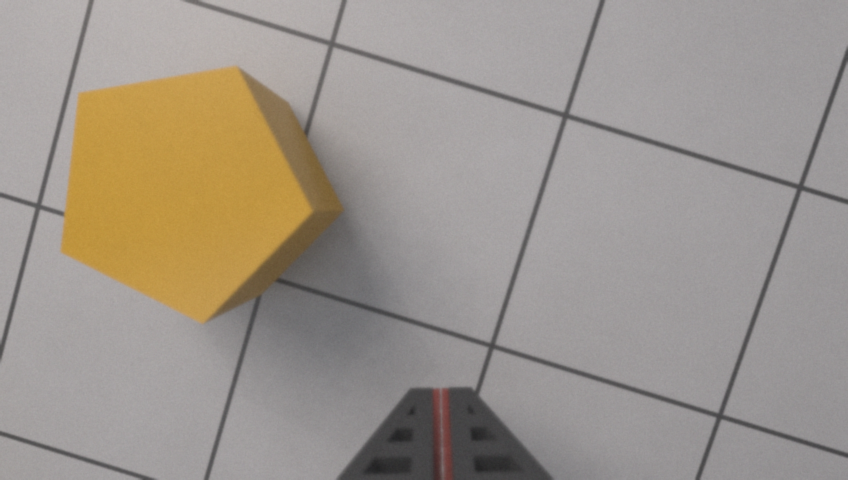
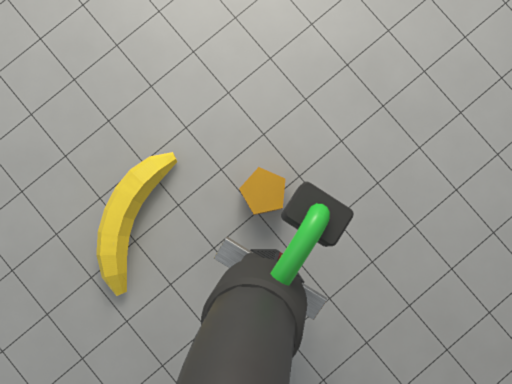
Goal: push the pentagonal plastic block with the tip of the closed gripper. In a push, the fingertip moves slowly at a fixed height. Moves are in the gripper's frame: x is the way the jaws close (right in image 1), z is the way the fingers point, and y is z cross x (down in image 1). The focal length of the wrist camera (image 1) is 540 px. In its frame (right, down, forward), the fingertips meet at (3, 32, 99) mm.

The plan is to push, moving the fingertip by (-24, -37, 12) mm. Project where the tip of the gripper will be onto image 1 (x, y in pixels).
(303, 205)

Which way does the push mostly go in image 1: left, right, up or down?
up

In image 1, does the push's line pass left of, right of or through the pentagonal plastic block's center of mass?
Right of it

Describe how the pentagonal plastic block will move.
It slides, and turns counterclockwise by about 15° (seen from above).

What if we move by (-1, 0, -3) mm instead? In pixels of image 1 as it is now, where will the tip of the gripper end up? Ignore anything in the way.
(435, 426)

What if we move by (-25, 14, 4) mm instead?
(320, 461)
